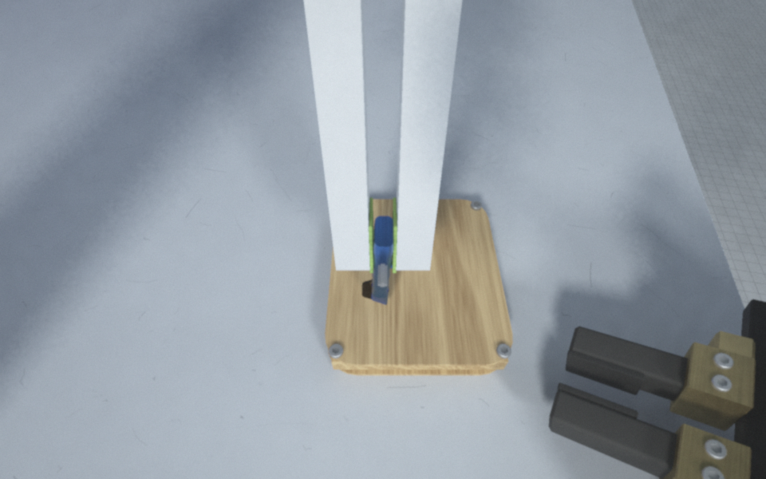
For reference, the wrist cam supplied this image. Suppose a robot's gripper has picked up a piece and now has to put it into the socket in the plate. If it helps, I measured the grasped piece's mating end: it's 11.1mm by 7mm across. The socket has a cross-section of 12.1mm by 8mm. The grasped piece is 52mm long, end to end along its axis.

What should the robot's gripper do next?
Tilt the piece's rear end 6.6 degrees away from the viewer, pivoting on its bottom. Shift the piece 4.0 mm to the left and 5.6 mm away from the viewer. Then slide it straight in.
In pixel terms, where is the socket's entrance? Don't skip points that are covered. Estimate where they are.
x=370, y=289
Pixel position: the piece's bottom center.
x=379, y=293
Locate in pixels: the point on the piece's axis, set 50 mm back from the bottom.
x=383, y=233
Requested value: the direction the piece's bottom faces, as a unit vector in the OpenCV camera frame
[-0.04, 0.52, 0.85]
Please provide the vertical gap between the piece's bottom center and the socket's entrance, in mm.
5.4 mm
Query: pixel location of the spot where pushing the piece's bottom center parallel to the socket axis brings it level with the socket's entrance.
x=379, y=299
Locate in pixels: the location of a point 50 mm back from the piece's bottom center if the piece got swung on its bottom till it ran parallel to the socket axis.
x=378, y=220
